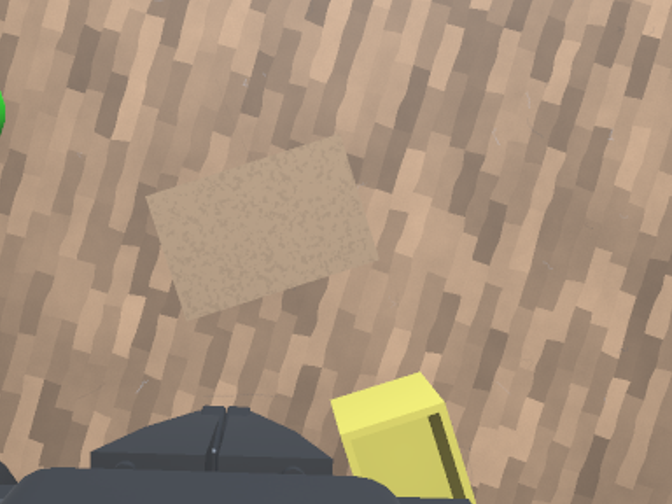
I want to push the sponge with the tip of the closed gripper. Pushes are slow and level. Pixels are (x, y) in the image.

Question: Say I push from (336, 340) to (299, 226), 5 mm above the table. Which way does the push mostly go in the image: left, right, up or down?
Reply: up

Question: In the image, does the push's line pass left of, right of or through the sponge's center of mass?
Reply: Right of it

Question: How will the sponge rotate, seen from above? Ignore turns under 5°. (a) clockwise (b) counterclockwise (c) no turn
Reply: b
